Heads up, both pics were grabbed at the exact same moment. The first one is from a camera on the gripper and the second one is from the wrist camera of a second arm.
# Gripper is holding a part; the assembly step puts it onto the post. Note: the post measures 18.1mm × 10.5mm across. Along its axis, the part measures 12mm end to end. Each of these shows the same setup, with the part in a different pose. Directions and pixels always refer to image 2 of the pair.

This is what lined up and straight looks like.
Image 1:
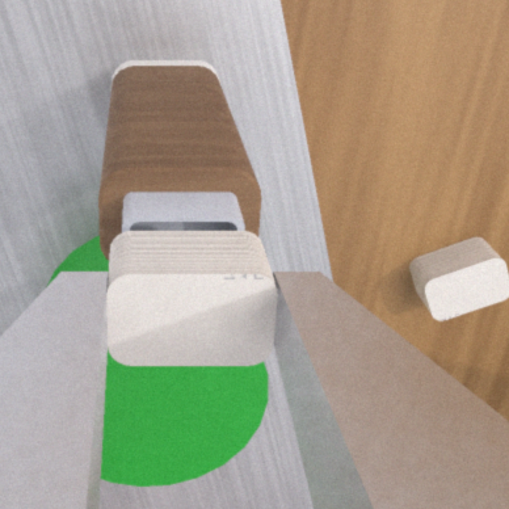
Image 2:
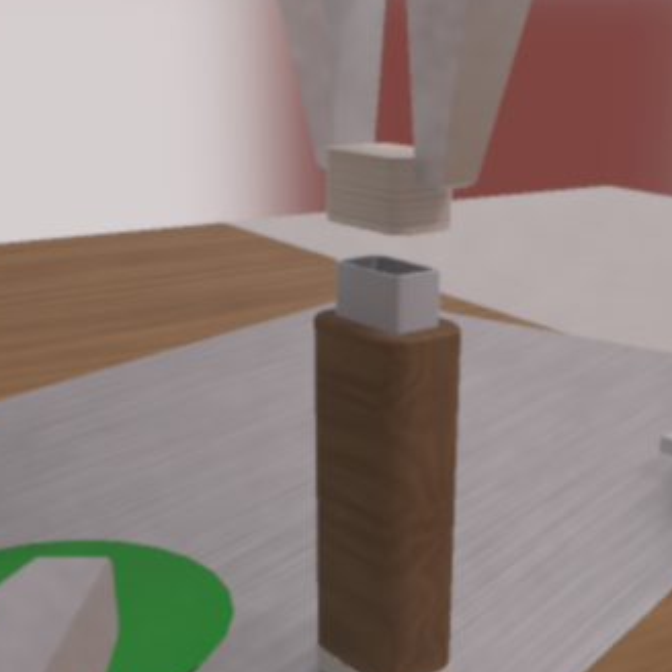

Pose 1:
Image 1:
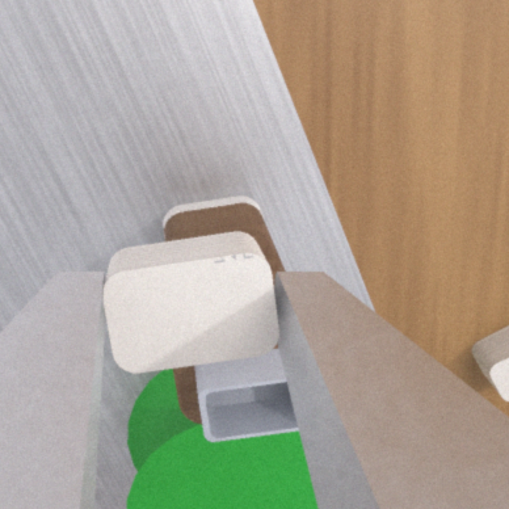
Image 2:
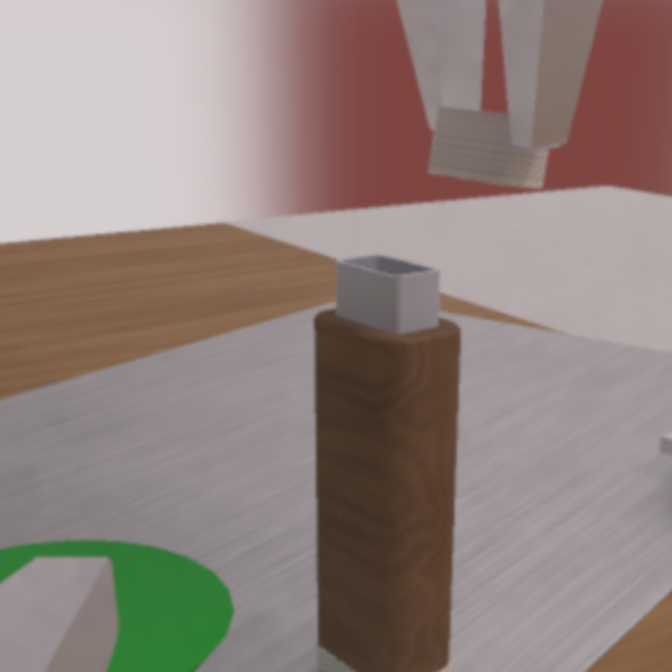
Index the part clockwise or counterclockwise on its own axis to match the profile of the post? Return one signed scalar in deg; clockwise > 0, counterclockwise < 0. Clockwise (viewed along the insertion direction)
0
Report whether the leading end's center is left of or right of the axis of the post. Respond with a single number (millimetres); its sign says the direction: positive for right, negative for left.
+17.3
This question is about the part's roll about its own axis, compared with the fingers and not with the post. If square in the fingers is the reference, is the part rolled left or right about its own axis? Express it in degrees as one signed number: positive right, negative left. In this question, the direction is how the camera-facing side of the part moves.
+9
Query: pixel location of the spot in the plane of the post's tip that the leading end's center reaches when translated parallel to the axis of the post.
(481, 240)

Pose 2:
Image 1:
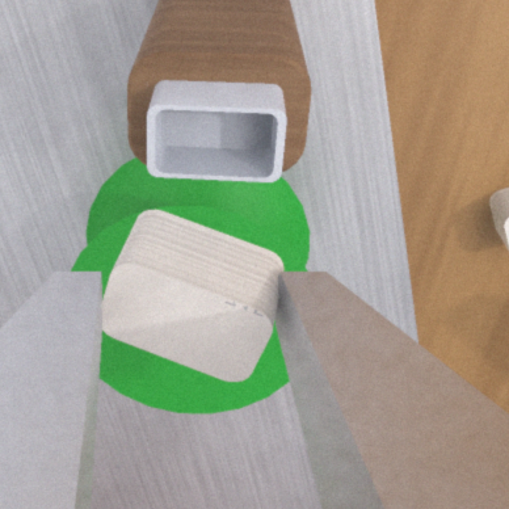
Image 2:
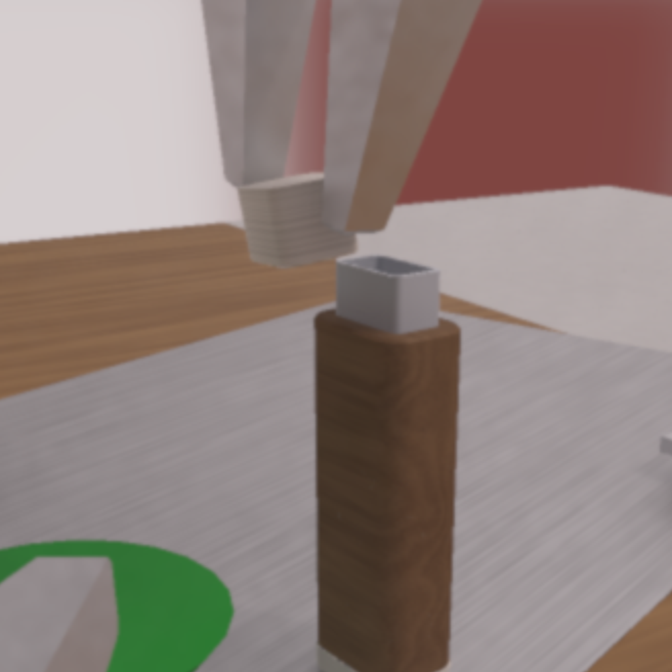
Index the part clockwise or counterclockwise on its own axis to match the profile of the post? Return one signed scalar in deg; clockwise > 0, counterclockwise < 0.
-15
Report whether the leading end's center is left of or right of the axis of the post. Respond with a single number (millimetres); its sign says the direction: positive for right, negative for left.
-14.2
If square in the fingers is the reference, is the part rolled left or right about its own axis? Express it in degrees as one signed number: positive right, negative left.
-14
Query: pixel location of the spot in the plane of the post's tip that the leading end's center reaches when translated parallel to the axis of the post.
(304, 276)

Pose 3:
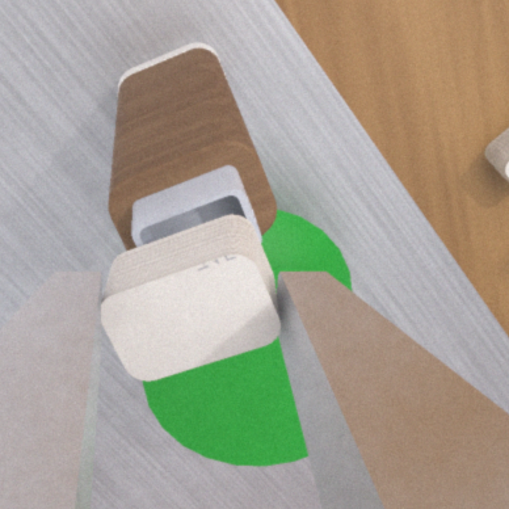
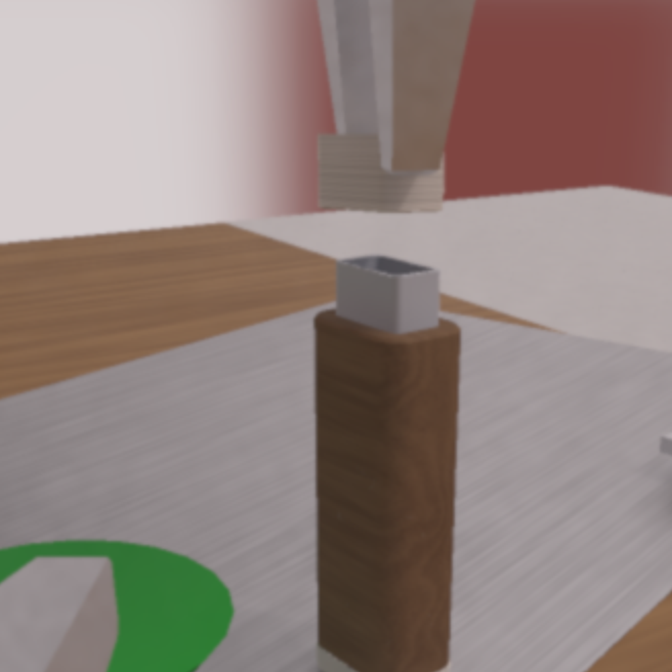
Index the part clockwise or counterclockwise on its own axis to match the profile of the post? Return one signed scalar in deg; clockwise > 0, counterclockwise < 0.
+1
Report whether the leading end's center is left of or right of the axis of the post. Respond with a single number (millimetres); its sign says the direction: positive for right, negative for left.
-1.4
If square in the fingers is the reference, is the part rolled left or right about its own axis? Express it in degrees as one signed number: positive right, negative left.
+24
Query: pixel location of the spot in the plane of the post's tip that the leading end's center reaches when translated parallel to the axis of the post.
(379, 263)
